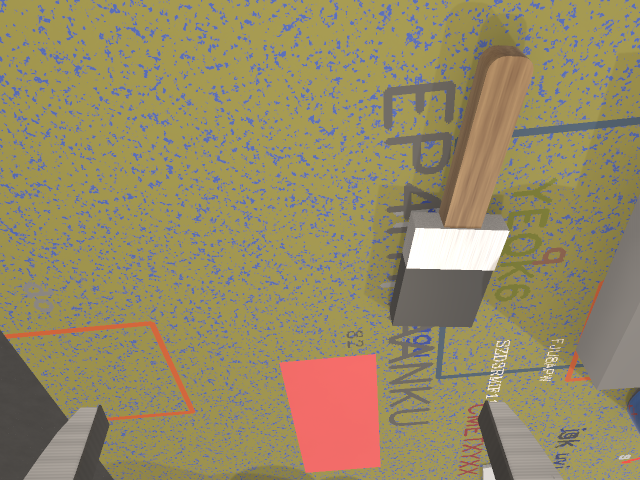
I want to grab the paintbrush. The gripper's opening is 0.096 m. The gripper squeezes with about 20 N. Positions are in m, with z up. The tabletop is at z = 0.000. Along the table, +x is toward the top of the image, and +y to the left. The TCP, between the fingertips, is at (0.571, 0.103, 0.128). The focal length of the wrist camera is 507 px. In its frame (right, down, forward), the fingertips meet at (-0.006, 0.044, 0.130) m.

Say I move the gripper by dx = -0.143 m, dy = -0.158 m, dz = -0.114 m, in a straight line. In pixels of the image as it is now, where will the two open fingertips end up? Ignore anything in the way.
(483, 368) and (635, 367)

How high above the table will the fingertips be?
0.014 m

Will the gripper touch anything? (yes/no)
yes

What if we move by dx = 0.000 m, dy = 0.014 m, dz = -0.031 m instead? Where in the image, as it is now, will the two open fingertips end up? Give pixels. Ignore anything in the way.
(89, 322) and (408, 320)
